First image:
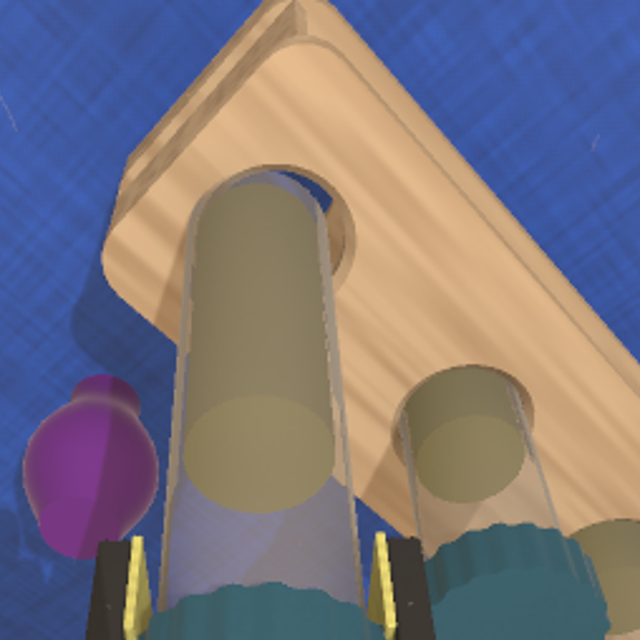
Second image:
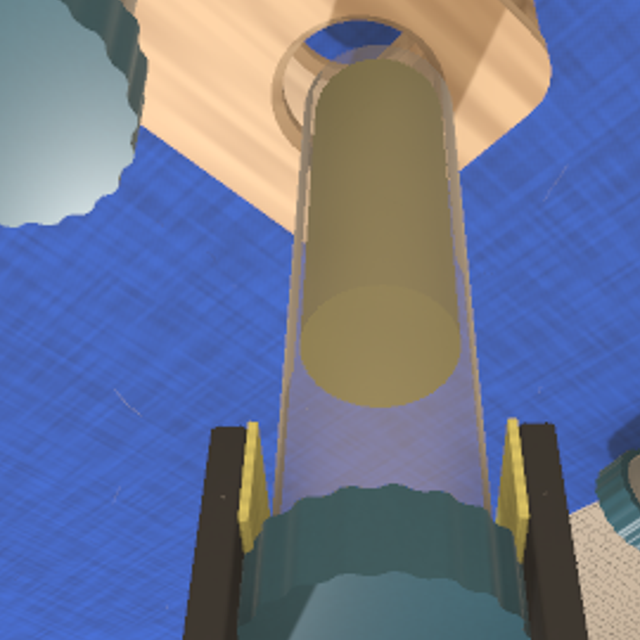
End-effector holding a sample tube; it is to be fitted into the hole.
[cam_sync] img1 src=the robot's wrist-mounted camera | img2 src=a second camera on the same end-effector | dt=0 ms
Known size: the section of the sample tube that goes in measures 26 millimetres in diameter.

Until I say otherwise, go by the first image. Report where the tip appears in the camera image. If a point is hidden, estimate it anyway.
x=256, y=236
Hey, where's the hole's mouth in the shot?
x=274, y=246
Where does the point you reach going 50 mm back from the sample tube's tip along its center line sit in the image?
x=258, y=406
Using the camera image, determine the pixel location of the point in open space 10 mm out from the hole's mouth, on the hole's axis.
x=275, y=271
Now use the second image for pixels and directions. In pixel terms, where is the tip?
x=378, y=114
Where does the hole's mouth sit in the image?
x=358, y=99
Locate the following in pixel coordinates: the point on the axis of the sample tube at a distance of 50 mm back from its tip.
x=379, y=295
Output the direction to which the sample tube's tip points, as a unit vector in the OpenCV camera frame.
[0.01, -0.76, 0.66]
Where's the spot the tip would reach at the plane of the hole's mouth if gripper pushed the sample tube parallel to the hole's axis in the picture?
x=378, y=110
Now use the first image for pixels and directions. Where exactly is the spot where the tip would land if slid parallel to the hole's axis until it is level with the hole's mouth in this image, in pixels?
x=256, y=234
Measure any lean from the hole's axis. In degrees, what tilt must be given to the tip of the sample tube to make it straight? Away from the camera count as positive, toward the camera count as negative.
+4.5°
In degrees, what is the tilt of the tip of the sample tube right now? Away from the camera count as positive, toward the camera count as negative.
-4.5°
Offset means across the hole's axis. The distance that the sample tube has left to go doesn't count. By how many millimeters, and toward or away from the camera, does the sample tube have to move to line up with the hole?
2.4 mm away from the camera.
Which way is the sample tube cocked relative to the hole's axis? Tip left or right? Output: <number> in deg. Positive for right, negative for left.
-0.9
